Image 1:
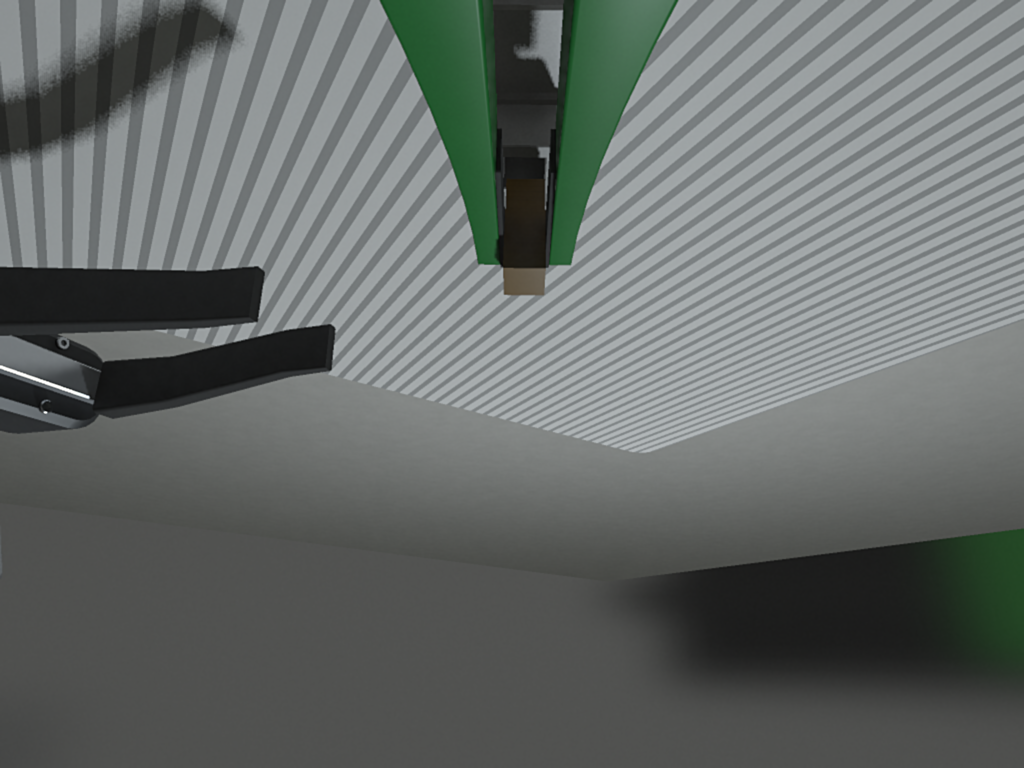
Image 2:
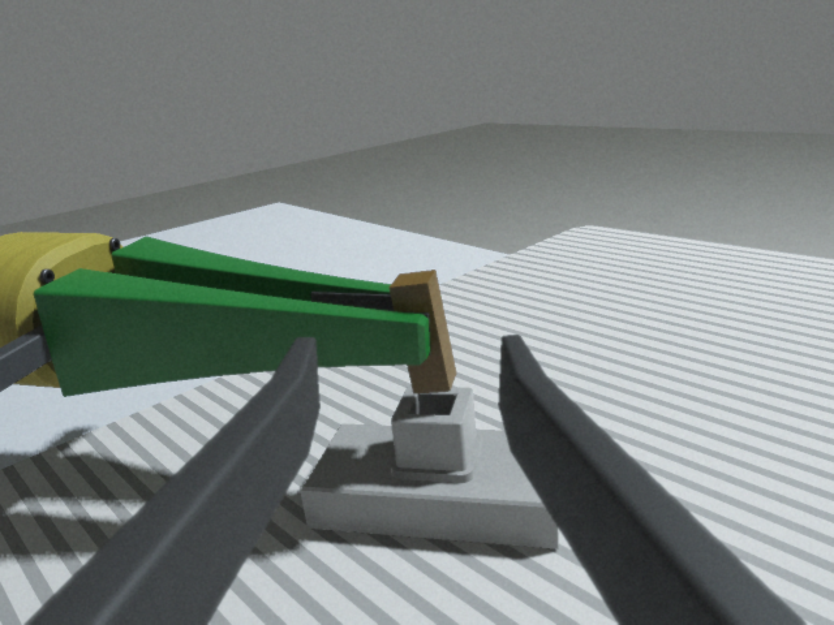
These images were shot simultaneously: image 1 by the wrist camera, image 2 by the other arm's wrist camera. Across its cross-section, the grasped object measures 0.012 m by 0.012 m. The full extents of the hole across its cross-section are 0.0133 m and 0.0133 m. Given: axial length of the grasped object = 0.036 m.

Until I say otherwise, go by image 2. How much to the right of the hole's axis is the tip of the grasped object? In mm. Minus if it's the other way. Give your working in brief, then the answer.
Tip at (435, 383), hole at (432, 403)
Gap along the axis ≈ 7.0 mm
Pushed straight in, it lands at (437, 402)
Its miss has a component of 4.5 px right
Scale that way ≈ 3.08 px/mm
Offset = 4.5 / 3.08 = 1.5 mm
So: +1.5
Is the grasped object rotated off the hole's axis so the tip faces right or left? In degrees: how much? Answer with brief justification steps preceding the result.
Tip at (435, 383)
30 mm back along its center line: (416, 297)
If it were straight, that would be at (426, 296)
The difference has a component of 10.0 px left
At about 3.28 px/mm, that's 10.0 / 3.28 = 3.0 mm
Its rear end leans asin(3.0 / 30) = 6° that way, so its tip points right
So: Right, 6 deg
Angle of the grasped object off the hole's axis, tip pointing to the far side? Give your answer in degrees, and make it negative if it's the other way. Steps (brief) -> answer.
Tip at (435, 383)
30 mm back along its center line: (416, 297)
If it were straight, that would be at (426, 296)
The difference has a component of 0.9 px to the far side
At about 1.16 px/mm, that's 0.9 / 1.16 = 0.8 mm
Its rear end leans asin(0.8 / 30) = 2° that way, so its tip points to the near side
So: -2
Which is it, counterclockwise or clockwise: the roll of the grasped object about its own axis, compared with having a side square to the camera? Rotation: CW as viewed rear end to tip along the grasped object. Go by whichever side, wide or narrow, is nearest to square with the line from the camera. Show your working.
Across its tip, its midline runs from (417, 384) to (453, 382)
Square to the camera, that would run from (417, 387) to (453, 379)
So it's rolled about 17° clockwise
So: Clockwise
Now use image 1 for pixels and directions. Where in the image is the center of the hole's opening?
(524, 173)
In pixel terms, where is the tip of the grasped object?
(525, 193)
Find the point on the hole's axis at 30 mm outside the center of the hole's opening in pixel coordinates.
(522, 250)
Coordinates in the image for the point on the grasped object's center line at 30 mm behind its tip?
(524, 265)
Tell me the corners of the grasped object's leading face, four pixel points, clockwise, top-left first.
(506, 178), (545, 179), (543, 208), (506, 207)
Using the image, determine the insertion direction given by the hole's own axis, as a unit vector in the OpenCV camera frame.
[0.02, -0.91, 0.42]
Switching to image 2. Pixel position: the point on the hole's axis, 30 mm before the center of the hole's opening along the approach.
(424, 318)
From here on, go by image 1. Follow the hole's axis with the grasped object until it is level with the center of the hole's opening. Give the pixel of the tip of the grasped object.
(525, 176)
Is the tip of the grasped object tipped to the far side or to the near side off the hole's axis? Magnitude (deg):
Far side, 6 deg
